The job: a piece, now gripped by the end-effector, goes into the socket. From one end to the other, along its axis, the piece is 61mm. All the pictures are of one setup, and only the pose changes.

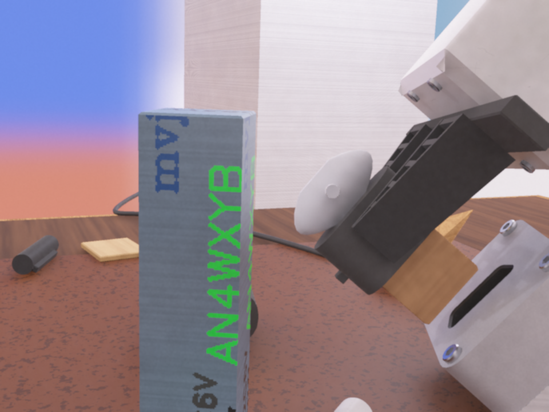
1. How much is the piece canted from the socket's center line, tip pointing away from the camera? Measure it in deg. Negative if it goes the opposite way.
-2

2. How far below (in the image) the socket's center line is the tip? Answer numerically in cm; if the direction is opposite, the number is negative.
+0.64

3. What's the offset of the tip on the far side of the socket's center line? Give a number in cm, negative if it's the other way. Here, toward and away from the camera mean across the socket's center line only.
-0.18

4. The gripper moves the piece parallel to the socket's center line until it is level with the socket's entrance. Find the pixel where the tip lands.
(466, 309)

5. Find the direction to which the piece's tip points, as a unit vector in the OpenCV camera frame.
[0.76, 0.65, 0.03]

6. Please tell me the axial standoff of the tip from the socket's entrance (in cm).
0.71 cm

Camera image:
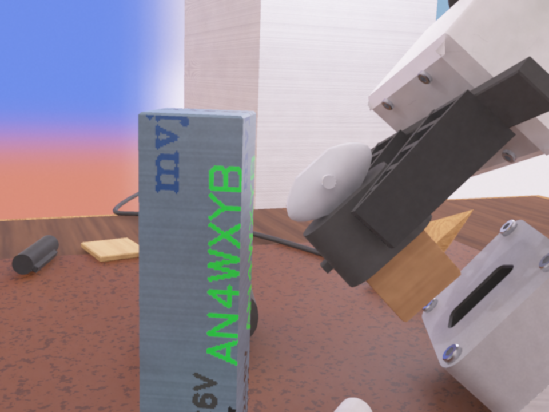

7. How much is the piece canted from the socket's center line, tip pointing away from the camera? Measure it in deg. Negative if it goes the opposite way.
+1

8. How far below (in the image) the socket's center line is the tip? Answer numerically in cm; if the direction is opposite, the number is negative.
+1.13

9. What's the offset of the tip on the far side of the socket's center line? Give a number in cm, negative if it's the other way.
+0.16

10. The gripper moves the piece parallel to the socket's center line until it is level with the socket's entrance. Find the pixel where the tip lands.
(454, 316)

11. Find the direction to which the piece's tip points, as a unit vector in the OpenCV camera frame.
[0.67, 0.73, 0.09]

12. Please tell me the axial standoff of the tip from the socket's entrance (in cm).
1.08 cm

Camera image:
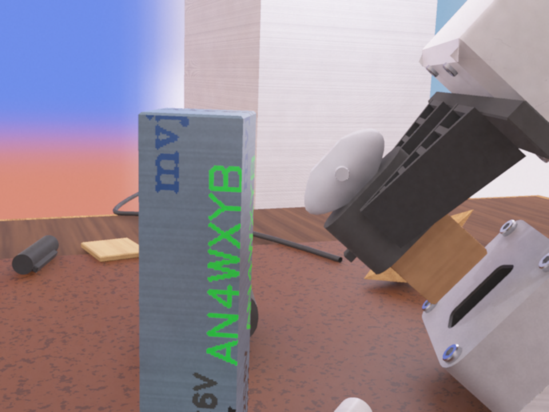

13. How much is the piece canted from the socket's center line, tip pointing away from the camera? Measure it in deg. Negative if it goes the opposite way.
0

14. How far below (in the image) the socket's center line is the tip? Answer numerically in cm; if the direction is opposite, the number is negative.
0.00

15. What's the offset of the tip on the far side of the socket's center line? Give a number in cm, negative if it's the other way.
0.00

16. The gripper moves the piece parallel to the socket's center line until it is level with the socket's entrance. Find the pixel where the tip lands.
(478, 294)

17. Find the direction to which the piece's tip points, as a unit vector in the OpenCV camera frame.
[0.74, 0.67, 0.07]

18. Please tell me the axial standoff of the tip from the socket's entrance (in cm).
0.90 cm

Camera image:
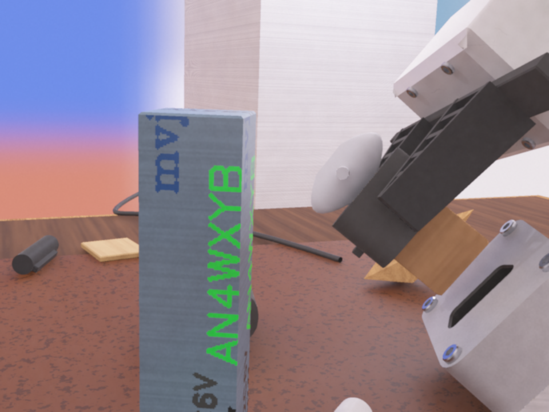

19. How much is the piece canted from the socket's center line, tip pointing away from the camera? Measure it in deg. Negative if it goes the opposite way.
-7

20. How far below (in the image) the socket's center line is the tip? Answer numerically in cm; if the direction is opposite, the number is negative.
-0.33

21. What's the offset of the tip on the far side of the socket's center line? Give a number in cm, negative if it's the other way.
+0.98

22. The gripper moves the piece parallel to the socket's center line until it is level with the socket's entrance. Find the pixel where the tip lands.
(477, 280)

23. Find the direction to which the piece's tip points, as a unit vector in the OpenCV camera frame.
[0.77, 0.64, -0.07]

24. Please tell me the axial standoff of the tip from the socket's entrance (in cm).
0.64 cm

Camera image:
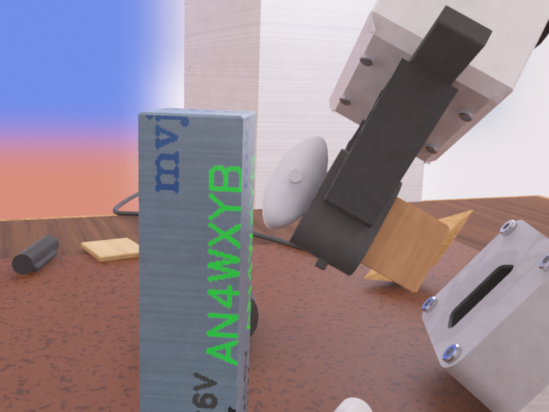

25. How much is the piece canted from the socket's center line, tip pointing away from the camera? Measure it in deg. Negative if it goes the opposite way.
-4

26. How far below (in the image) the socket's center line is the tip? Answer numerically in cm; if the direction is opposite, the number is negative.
+0.25

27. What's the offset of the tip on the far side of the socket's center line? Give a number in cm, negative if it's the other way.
+0.16

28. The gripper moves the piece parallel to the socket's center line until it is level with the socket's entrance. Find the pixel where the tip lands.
(471, 298)

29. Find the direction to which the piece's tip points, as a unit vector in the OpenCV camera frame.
[0.87, 0.49, -0.03]

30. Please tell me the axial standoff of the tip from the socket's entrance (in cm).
1.94 cm

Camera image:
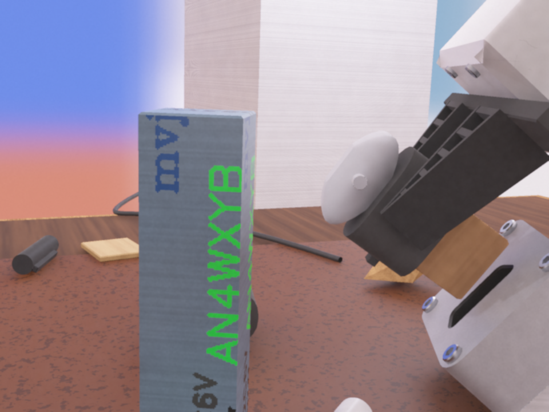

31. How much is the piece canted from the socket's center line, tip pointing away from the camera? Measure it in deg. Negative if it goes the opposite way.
+4

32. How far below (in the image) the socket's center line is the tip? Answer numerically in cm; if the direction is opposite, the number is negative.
-0.71

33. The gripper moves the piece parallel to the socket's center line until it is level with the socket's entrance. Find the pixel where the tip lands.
(492, 278)

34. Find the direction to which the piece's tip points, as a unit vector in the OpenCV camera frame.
[0.80, 0.58, 0.13]

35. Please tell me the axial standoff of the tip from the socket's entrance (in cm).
0.47 cm

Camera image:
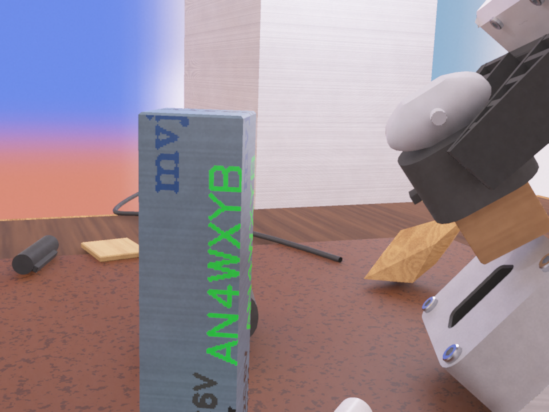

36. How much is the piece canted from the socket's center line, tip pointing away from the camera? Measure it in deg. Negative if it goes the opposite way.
+9

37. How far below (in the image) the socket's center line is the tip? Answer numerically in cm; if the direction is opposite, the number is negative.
-2.09

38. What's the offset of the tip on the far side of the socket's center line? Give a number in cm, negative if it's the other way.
-0.09

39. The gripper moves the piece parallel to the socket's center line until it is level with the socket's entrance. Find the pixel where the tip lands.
(523, 250)

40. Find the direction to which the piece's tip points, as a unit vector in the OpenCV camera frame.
[0.56, 0.79, 0.25]

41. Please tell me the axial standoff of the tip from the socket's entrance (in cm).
0.36 cm
